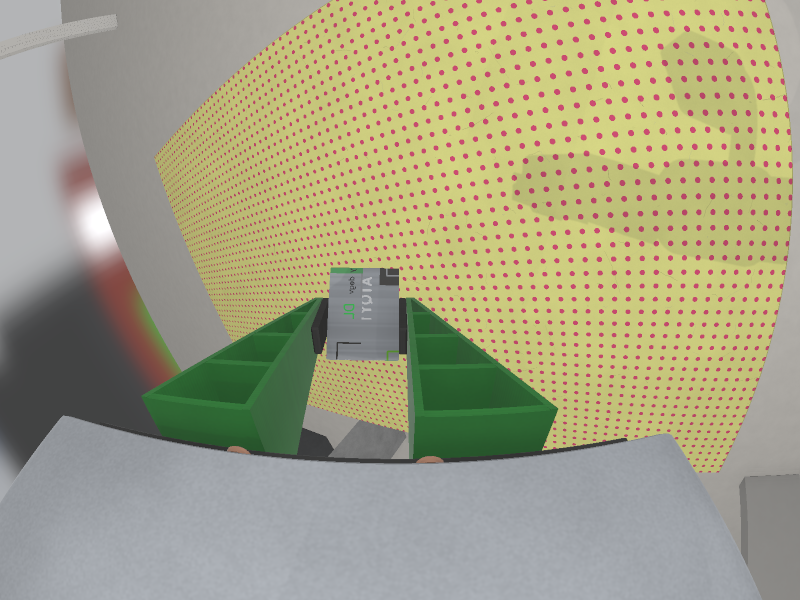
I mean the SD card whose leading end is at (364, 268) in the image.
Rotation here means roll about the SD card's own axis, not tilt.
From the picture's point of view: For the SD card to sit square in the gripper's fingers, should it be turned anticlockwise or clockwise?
Anticlockwise
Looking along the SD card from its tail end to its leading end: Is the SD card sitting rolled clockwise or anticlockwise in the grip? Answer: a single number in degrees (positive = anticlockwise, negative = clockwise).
-3
